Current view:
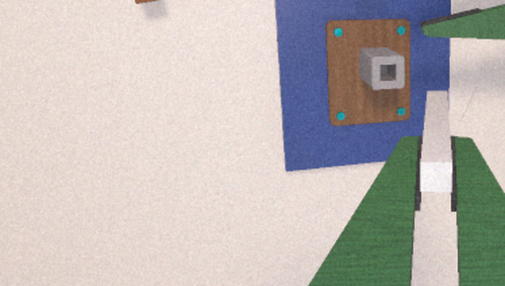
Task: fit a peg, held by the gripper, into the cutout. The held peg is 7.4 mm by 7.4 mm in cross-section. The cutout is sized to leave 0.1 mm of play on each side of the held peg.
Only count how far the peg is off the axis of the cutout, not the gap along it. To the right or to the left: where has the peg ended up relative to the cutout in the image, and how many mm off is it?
To the right, 3.2 mm
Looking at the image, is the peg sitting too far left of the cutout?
No
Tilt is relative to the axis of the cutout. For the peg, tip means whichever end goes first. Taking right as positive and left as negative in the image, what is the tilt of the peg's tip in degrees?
20°
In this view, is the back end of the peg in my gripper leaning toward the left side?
Yes
